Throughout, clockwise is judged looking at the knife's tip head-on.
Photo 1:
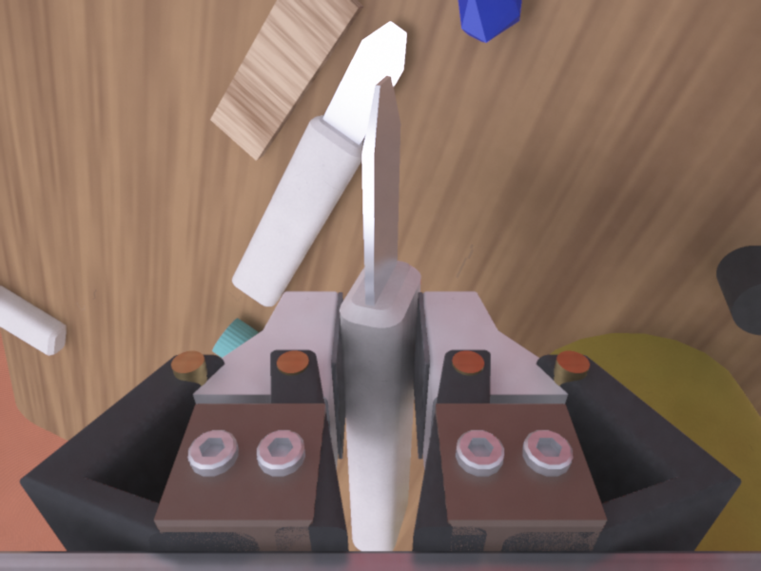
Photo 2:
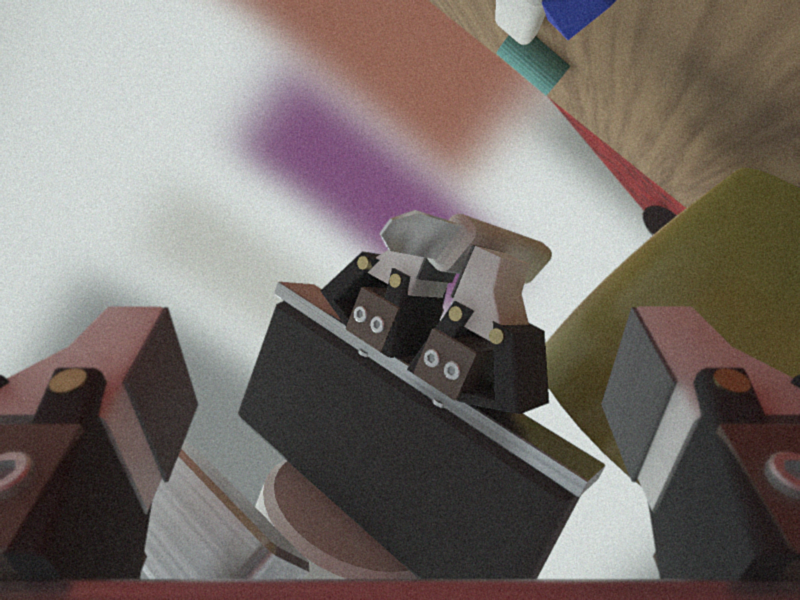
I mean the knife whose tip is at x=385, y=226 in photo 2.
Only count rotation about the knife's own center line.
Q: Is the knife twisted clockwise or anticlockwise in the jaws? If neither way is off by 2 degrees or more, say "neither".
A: Clockwise
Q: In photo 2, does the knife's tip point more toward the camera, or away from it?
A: Toward
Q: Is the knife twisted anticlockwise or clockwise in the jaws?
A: Clockwise
